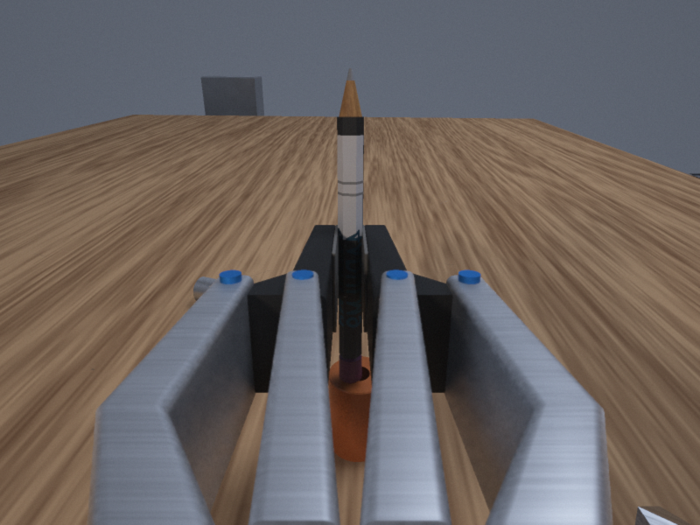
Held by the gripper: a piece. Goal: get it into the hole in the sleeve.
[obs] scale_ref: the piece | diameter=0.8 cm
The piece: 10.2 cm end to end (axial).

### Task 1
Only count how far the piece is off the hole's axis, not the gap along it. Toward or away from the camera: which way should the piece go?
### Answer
Away from the camera

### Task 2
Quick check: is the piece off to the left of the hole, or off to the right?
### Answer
It's off to the left.

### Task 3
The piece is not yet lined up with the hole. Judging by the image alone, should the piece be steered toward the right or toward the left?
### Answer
Toward the right

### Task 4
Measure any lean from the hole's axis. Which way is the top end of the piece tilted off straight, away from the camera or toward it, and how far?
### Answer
Away from the camera, 5.8 degrees
